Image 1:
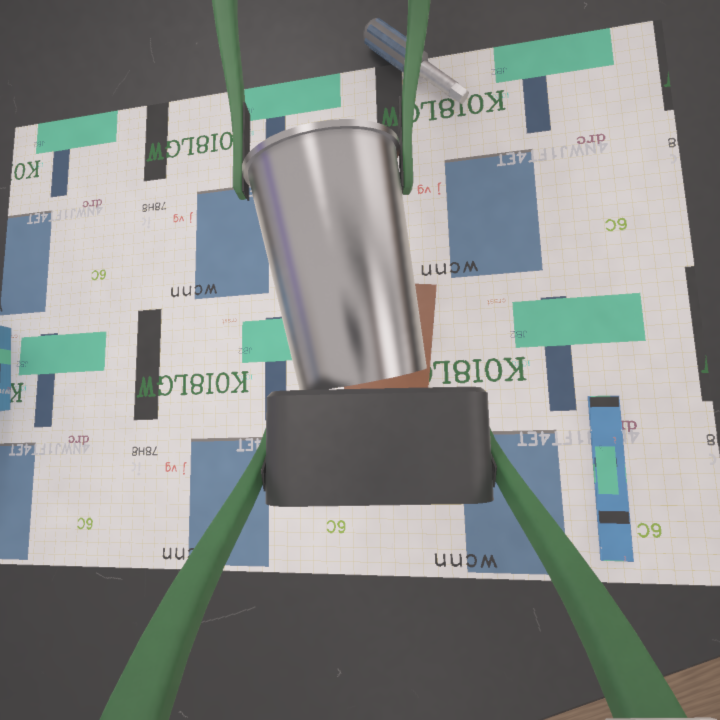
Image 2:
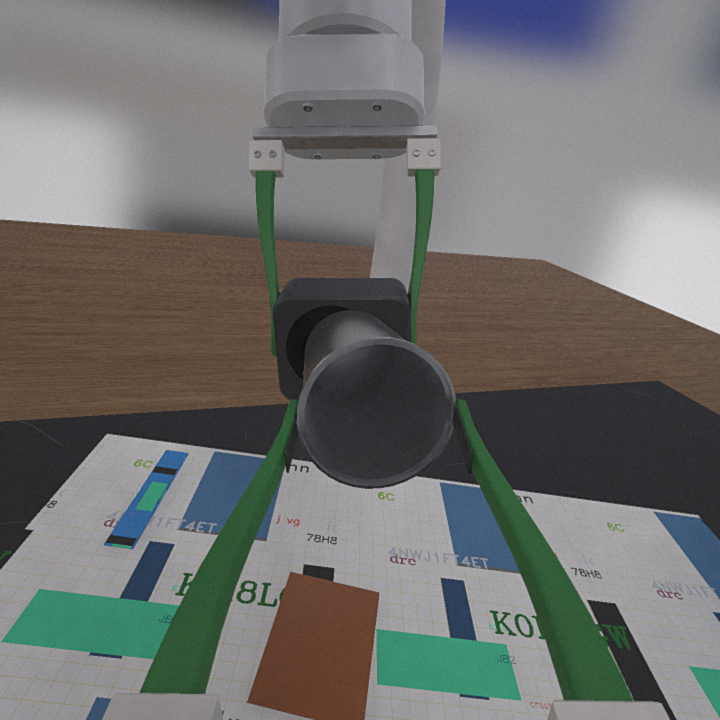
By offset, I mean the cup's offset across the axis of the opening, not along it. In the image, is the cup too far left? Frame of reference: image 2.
No
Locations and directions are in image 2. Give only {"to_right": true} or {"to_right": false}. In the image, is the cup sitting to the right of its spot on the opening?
{"to_right": true}
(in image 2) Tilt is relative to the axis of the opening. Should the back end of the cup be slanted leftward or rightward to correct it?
It should be slanted leftward.
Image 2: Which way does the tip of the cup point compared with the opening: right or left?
Left
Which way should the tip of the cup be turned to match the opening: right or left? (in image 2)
Right
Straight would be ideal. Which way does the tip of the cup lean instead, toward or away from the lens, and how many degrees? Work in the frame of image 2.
Away from the lens, 10°
